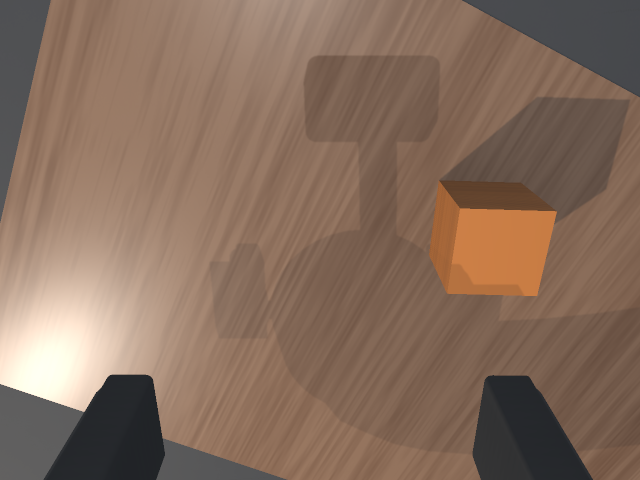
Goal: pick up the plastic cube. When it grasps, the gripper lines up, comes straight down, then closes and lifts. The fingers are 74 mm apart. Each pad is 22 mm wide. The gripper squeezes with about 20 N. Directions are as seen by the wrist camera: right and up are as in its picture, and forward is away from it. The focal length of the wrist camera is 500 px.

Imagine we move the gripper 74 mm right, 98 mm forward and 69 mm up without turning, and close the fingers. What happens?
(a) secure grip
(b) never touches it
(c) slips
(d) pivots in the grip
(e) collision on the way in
a

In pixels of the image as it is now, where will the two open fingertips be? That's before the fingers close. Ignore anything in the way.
(404, 175) and (577, 176)

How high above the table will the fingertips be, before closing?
17 mm
